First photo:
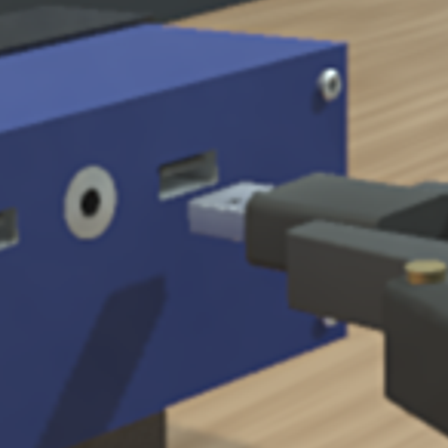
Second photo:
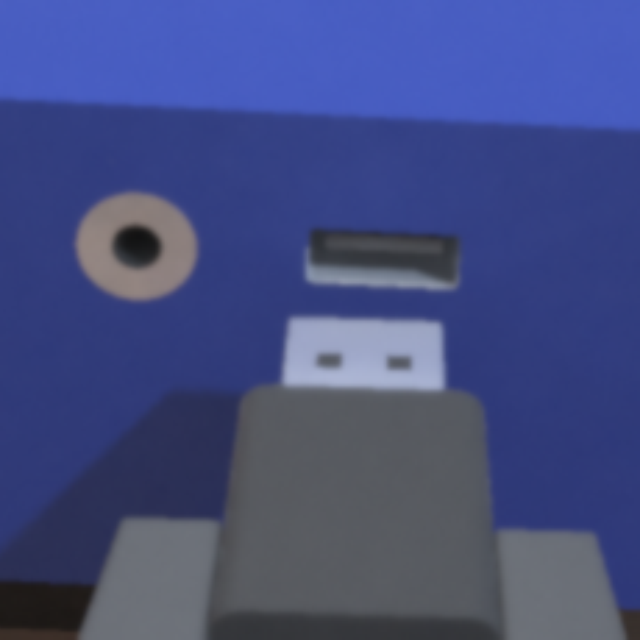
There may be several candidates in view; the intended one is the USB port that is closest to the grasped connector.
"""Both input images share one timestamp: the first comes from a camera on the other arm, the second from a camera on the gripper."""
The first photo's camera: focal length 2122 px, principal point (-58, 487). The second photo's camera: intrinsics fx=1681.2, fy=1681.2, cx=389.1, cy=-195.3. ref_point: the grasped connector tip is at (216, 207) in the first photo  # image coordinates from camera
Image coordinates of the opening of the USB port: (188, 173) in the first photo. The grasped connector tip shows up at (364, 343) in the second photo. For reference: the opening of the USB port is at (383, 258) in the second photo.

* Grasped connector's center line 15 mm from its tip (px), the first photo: (299, 221)
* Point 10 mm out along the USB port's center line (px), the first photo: (242, 182)
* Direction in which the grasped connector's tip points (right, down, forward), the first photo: [-0.67, -0.22, 0.71]
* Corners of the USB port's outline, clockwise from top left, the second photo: (308, 228), (461, 235), (457, 288), (306, 281)
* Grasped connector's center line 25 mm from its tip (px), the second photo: (357, 571)
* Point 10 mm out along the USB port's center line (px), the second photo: (382, 330)
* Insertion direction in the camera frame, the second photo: [0.01, -0.29, 0.96]
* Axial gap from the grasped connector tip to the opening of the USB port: 6.2 mm
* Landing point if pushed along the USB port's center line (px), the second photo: (366, 298)
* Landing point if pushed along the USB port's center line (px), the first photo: (183, 201)

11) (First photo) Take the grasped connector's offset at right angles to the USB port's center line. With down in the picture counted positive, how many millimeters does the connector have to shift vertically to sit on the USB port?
-4.0 mm

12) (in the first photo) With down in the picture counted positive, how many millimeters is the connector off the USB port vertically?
4.0 mm

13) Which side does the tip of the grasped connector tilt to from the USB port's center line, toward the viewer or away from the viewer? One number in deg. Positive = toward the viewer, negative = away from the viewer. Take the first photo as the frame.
0

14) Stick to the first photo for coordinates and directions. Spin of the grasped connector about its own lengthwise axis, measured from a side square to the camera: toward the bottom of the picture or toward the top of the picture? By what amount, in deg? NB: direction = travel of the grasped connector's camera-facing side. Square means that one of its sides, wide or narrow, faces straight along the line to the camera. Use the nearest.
Down, 19°

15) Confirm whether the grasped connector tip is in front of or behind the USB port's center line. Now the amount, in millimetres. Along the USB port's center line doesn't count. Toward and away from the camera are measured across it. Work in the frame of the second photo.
Behind, 3.8 mm
